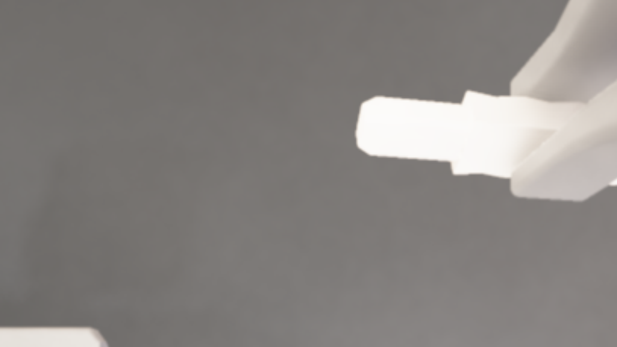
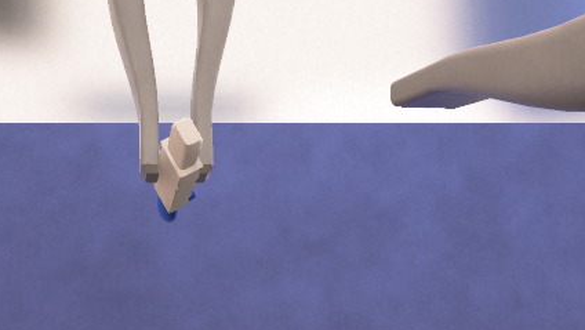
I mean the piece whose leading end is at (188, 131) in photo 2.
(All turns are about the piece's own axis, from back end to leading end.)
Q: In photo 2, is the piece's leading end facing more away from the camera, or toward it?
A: toward
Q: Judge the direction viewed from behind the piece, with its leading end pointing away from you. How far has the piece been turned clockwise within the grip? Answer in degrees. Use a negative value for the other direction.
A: 27
